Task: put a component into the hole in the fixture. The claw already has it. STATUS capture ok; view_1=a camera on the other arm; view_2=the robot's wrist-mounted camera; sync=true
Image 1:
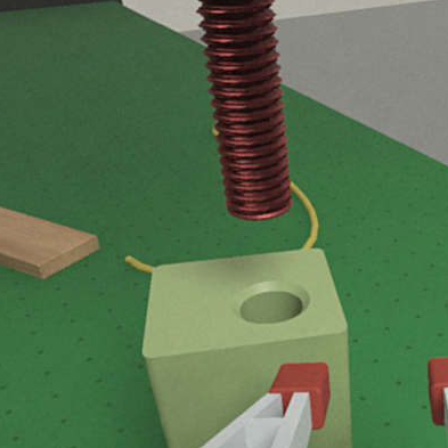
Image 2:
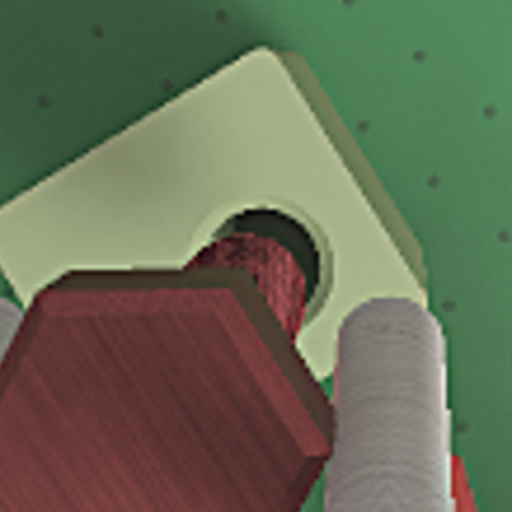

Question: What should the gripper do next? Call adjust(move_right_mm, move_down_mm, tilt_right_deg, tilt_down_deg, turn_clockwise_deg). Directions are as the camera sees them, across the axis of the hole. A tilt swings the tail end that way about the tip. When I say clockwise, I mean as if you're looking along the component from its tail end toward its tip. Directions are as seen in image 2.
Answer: adjust(-0.2, -0.2, 0, 0, 0)
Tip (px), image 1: [259, 207]
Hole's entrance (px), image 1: [270, 301]
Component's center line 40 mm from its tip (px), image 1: [238, 24]
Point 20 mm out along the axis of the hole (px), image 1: [262, 232]
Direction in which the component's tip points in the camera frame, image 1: [0.02, 0.82, 0.57]
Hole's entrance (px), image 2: [260, 268]
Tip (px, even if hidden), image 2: [244, 295]
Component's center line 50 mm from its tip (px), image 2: [196, 368]
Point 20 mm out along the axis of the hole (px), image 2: [247, 287]
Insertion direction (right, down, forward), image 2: [0.00, -0.07, 1.00]
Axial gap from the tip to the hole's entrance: 26.8 mm
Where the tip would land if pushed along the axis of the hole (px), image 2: [261, 269]
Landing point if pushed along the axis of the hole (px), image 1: [271, 301]
